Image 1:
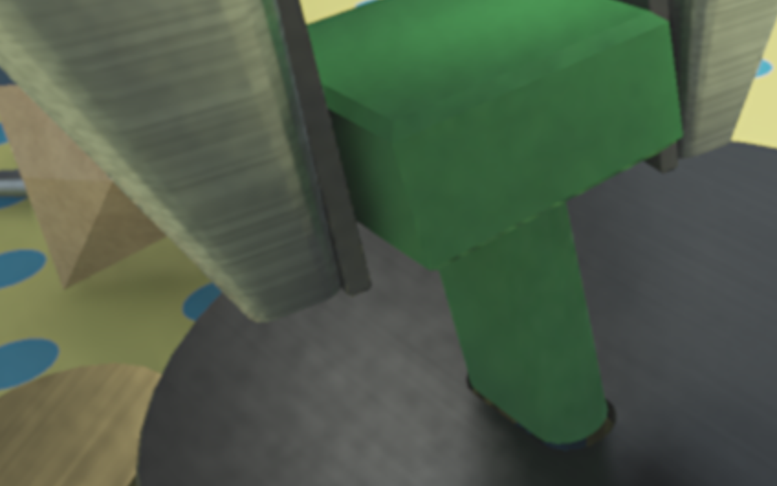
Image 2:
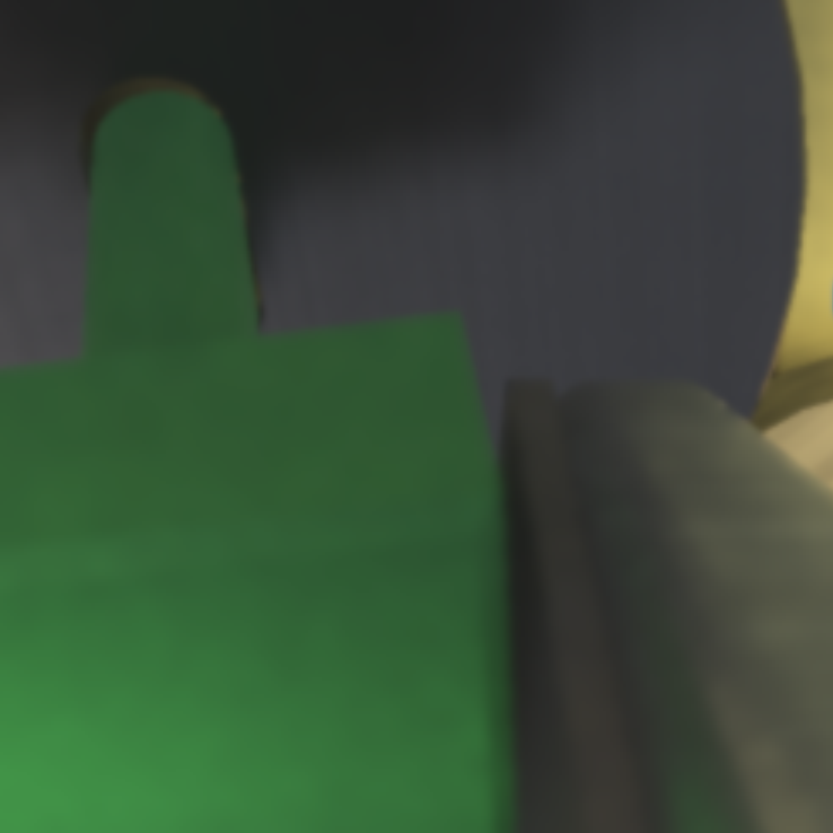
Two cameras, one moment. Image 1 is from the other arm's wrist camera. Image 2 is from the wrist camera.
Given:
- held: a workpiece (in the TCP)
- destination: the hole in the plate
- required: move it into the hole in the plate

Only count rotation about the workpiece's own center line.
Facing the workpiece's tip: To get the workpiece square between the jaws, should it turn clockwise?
No
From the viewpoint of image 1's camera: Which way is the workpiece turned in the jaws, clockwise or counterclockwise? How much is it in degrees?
6° counterclockwise
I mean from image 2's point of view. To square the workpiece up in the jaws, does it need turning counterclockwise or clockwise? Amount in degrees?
6° clockwise
